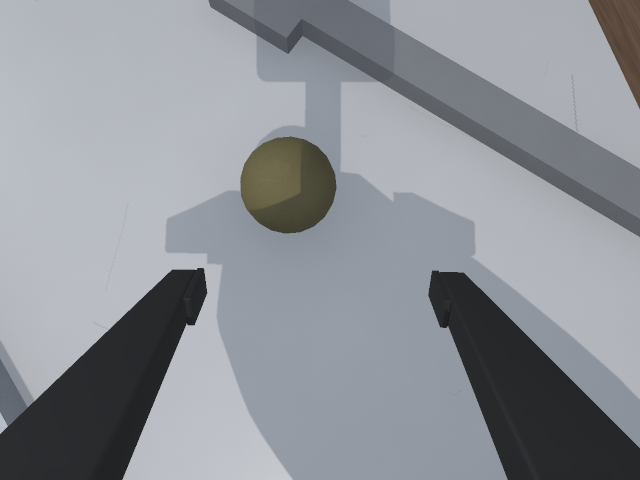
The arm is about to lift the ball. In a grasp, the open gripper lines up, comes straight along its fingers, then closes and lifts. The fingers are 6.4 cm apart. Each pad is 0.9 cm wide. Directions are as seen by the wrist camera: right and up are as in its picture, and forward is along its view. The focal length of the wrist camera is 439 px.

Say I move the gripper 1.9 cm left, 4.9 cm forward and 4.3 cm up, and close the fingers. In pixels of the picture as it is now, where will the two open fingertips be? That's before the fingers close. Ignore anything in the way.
(189, 160) and (350, 162)

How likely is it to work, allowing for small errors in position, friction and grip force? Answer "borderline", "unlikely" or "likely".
borderline

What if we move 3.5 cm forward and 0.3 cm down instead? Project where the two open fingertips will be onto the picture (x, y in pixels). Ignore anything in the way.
(230, 280) and (405, 282)

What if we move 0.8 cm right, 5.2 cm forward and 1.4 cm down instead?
(259, 304) and (418, 305)
